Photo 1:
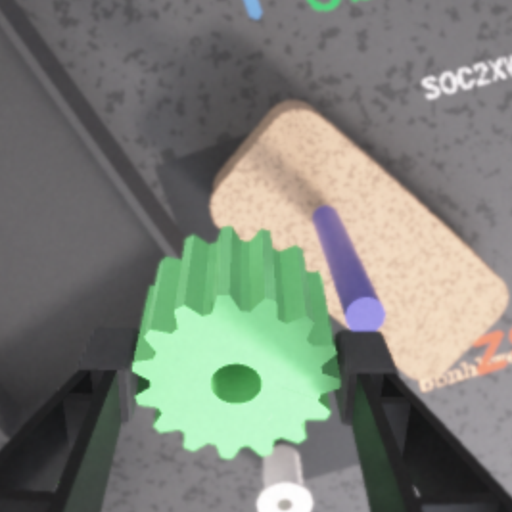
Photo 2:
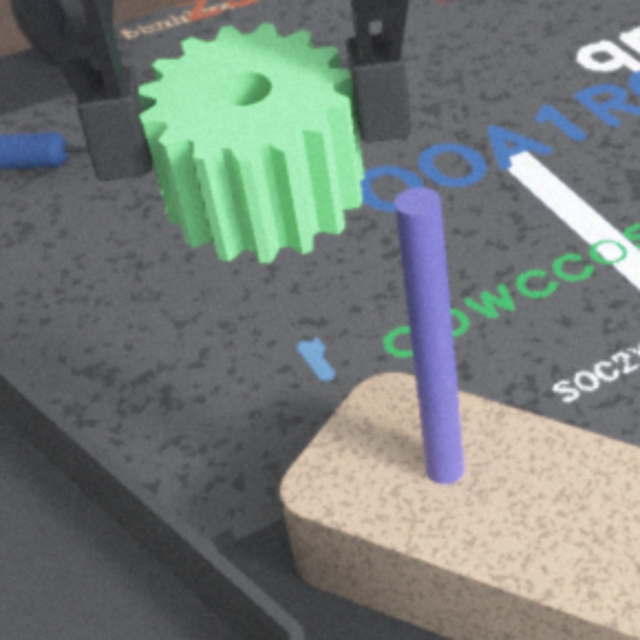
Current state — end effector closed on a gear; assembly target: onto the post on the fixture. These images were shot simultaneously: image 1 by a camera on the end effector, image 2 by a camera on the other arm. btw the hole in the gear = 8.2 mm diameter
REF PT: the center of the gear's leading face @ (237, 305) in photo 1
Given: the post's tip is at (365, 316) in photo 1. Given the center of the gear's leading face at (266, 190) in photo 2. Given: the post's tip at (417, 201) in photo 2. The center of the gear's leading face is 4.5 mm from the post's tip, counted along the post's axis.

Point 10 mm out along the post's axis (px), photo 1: (374, 338)
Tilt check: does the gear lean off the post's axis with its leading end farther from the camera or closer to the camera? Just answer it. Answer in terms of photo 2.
Farther
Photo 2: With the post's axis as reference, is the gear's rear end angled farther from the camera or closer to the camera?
Closer
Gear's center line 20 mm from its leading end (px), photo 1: (236, 371)
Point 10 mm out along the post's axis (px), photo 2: (412, 154)
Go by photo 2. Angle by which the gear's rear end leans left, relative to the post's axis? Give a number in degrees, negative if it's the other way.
0
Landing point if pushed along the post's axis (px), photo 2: (270, 211)
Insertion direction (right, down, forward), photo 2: [-0.01, 0.80, 0.60]
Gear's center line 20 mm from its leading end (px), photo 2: (249, 104)
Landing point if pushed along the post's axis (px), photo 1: (237, 296)
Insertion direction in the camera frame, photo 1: [-0.01, -0.44, 0.90]
